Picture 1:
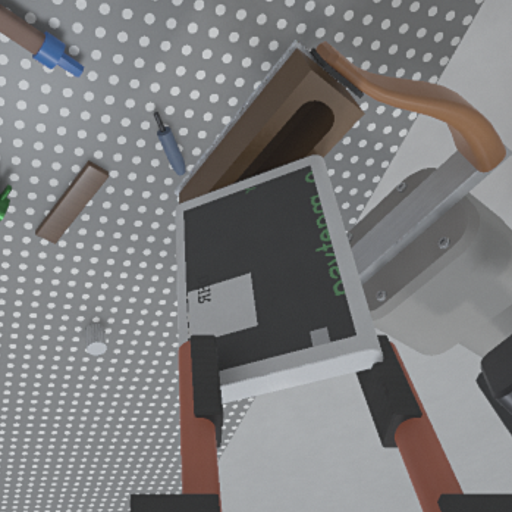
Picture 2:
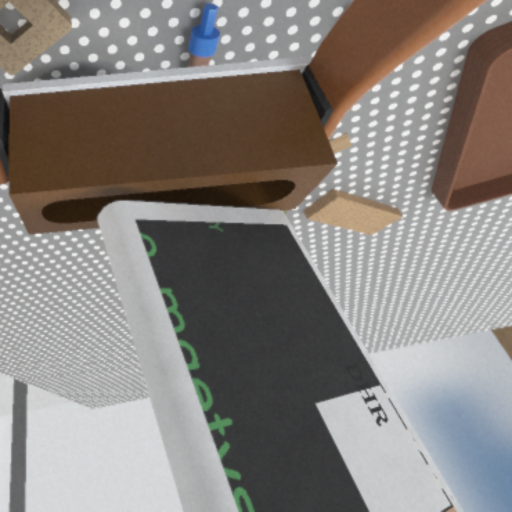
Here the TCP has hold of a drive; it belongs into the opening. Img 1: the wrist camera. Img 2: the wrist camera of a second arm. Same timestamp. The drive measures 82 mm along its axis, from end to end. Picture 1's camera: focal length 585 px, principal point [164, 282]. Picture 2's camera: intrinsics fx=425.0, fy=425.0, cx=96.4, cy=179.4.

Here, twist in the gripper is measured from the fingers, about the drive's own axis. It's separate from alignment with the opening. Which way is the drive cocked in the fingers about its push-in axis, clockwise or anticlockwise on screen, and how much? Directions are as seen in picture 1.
anticlockwise, 26°

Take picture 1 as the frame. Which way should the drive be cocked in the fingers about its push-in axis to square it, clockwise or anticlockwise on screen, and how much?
clockwise, 26°

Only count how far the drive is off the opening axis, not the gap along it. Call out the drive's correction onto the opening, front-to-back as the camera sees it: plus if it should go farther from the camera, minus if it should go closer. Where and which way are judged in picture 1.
-2.5 mm

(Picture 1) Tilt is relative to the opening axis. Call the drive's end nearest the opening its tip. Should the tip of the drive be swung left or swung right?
It should be swung left.

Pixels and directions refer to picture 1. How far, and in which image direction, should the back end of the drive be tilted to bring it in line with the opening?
3° to the right

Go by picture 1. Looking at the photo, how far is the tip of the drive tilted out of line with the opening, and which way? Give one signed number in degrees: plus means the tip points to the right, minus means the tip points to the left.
3°

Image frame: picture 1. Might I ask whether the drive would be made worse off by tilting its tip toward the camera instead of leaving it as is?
Yes

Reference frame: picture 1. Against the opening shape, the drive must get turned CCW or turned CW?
CCW

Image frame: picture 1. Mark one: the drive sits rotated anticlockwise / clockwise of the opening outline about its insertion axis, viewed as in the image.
clockwise

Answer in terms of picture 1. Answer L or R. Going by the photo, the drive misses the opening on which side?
L

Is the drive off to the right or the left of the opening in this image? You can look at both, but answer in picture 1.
The left
